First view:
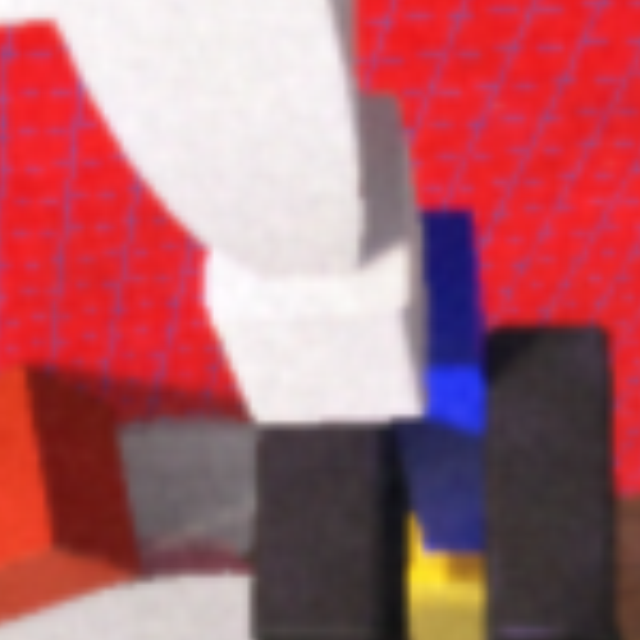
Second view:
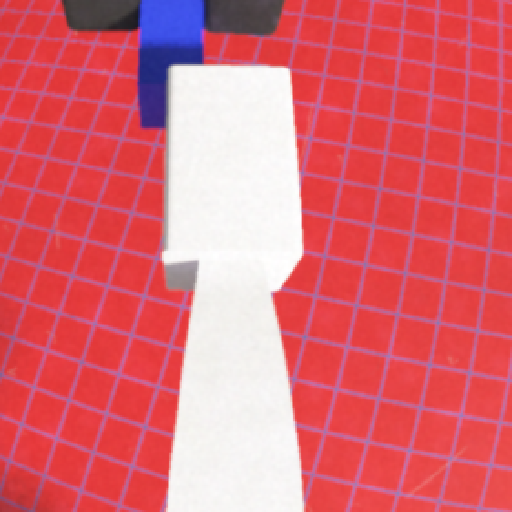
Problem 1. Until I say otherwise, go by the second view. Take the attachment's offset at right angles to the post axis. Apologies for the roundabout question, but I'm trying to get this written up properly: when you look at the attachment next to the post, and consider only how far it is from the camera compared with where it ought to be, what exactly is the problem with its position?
It's too close to the camera
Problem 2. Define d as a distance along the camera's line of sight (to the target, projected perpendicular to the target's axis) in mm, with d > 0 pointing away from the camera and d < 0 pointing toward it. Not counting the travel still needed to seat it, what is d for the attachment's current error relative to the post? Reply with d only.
-4
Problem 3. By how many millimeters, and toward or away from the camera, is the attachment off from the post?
4 mm toward the camera.
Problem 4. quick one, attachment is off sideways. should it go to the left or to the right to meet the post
to the left
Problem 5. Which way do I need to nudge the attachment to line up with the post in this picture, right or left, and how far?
Left, 6 mm
